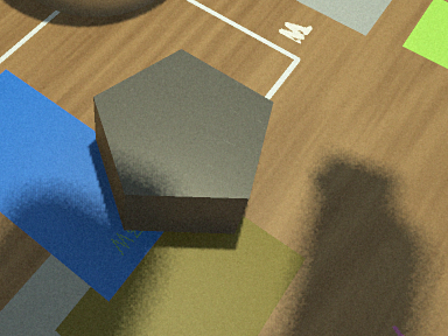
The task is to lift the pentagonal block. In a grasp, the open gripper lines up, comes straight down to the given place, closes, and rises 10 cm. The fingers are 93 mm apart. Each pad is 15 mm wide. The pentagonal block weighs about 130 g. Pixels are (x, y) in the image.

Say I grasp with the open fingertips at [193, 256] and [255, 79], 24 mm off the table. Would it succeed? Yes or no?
Yes
